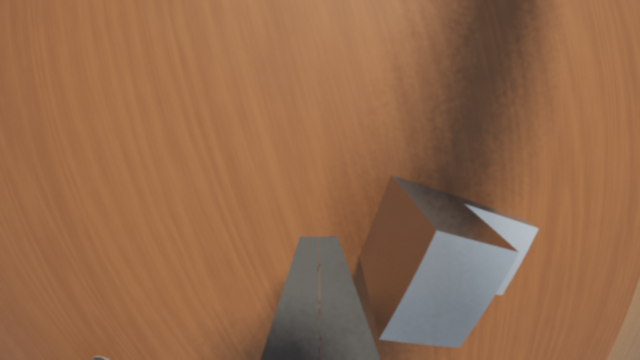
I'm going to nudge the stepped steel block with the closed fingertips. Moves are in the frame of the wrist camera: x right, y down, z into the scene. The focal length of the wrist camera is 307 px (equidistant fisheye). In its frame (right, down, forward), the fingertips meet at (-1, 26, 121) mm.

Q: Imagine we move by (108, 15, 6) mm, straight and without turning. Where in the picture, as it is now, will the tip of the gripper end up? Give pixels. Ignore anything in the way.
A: (531, 262)

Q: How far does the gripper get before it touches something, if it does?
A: About 22 mm

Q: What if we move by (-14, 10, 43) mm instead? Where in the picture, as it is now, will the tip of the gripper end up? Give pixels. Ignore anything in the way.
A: (292, 246)
